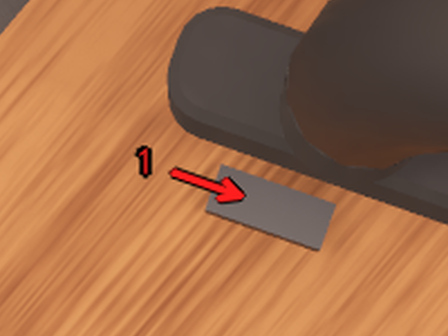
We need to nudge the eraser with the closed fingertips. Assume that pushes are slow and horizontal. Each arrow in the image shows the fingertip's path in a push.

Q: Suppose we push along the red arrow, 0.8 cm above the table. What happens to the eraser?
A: It slides along with almost no turn.
